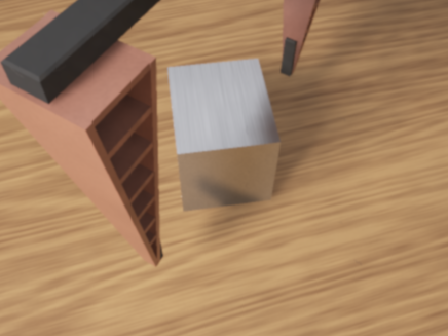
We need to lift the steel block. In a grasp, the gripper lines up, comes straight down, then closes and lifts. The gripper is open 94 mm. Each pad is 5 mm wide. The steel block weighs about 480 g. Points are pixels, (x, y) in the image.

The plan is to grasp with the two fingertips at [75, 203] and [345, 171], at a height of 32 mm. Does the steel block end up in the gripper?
No
